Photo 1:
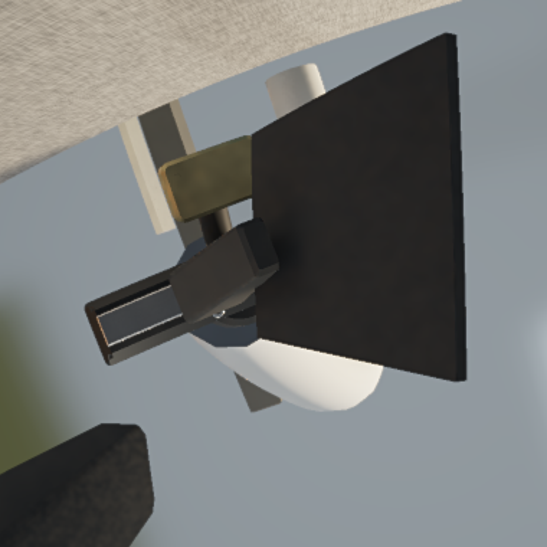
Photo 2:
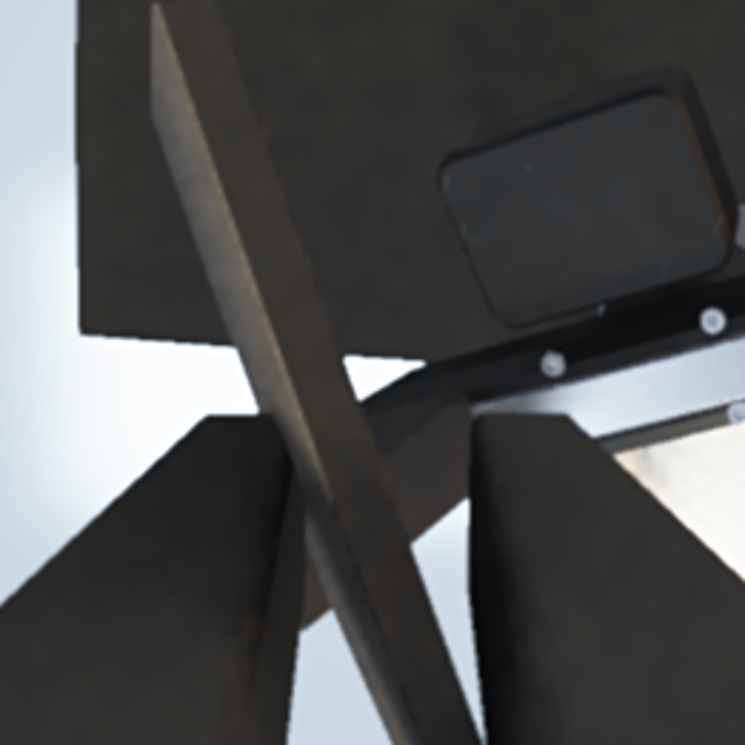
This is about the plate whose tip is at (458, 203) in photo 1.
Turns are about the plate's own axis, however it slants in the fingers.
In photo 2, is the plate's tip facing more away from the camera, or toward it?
away
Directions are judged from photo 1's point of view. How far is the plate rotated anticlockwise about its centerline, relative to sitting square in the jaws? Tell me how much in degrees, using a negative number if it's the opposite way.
-19
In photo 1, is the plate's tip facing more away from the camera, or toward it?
toward
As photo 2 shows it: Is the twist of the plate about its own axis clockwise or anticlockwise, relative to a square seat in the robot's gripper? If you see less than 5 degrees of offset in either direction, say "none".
anticlockwise
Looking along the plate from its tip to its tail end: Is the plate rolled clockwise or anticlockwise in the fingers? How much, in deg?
19 degrees clockwise
